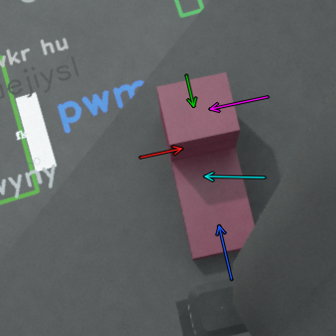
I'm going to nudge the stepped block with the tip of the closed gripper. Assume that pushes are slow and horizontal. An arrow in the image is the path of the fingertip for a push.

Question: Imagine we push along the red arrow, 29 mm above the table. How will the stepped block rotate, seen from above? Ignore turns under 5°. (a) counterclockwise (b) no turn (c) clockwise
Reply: b
